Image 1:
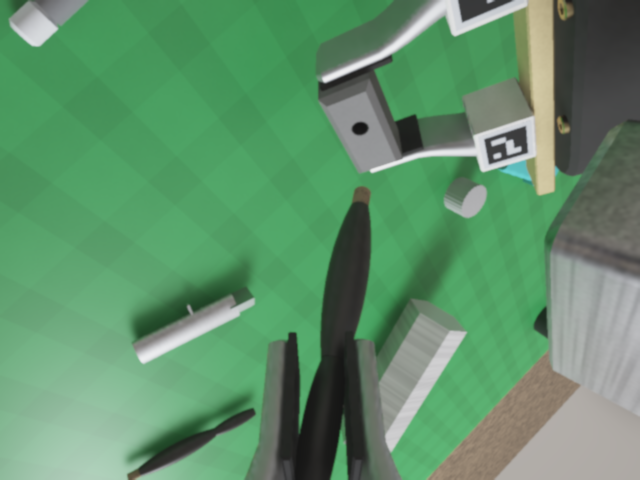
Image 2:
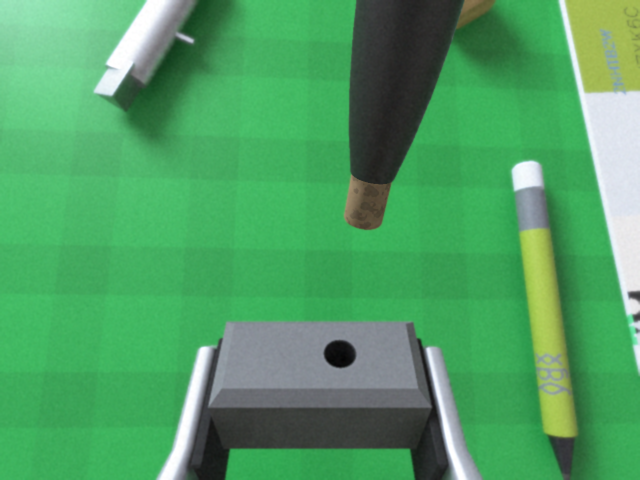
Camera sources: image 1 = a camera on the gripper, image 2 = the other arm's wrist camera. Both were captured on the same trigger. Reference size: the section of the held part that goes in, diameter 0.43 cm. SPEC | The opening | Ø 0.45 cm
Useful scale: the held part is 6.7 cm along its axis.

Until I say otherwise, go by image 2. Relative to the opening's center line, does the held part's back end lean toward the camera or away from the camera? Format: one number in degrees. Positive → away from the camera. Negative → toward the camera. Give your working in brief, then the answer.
Tip at [362, 220]
10 mm back along its center line: [381, 131]
If it were straight, that would be at [370, 136]
The difference has a component of 7.5 px away from the camera
At about 4.81 px/mm, that's 7.5 / 4.81 = 1.6 mm
Its back end leans asin(1.6 / 10) = 9° that way, so its tip points toward the camera
So: 9
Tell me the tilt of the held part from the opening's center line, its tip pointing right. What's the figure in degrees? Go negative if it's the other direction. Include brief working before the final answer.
Tip at [362, 220]
10 mm back along its center line: [381, 131]
If it were straight, that would be at [370, 136]
The difference has a component of 11.3 px right
At about 10.56 px/mm, that's 11.3 / 10.56 = 1.1 mm
Its back end leans asin(1.1 / 10) = 6° that way, so its tip points left
So: -6
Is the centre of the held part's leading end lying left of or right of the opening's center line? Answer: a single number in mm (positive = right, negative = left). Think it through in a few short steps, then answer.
Tip at [362, 220], opening at [340, 353]
Gap along the axis ≈ 25.6 mm
Pushed straight in, it lands at [351, 352]
Its miss has a component of 10.9 px right
Scale that way ≈ 6.63 px/mm
Offset = 10.9 / 6.63 = 1.6 mm
So: 1.6
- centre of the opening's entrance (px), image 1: [360, 128]
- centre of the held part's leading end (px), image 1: [362, 192]
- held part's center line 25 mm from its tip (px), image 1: [347, 275]
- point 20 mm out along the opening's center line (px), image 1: [364, 179]
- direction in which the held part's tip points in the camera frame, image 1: [0.19, -0.77, 0.61]
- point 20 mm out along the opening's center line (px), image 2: [345, 257]
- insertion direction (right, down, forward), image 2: [0.00, 0.75, 0.66]
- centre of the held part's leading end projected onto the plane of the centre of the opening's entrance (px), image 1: [357, 124]
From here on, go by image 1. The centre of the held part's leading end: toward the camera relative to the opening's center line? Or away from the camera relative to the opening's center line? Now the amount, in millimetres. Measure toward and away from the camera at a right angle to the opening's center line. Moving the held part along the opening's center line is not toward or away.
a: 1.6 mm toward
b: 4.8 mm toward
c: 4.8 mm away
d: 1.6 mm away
a
